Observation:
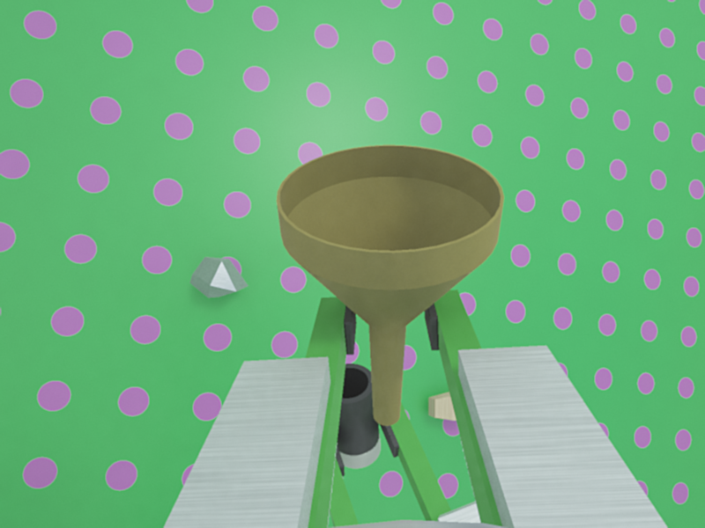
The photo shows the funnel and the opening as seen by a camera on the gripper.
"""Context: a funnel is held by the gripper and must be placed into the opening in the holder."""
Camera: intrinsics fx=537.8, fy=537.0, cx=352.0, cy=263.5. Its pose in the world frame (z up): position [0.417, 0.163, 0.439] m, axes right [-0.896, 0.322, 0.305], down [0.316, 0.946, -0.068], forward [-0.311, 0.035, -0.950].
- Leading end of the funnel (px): [386, 414]
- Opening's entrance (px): [348, 382]
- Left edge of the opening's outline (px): [328, 384]
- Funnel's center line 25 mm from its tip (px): [387, 364]
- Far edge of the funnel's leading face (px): [385, 404]
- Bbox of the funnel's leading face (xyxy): [373, 404, 400, 425]
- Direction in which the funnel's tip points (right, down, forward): [0.03, 0.81, 0.58]
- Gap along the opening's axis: 4 mm
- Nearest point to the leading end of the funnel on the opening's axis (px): [347, 374]
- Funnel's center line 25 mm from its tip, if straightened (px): [382, 364]
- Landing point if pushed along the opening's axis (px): [387, 423]
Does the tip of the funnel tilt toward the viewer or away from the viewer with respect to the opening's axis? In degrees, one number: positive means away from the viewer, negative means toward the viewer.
1
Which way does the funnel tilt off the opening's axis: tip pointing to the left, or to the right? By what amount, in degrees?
3 degrees left
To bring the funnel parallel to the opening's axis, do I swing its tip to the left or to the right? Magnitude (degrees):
3 degrees right
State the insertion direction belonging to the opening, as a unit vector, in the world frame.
[0.00, 0.82, -0.57]
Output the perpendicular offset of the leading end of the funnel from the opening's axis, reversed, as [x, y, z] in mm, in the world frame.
[3.8, -13.8, -19.7]
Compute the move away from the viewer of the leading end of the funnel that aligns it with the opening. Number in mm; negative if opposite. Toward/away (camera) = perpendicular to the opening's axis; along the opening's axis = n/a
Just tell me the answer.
21
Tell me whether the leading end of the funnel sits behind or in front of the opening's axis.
In front
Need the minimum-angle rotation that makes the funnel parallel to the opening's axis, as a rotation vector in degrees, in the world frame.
[2, 2, 2]
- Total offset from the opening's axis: 24 mm
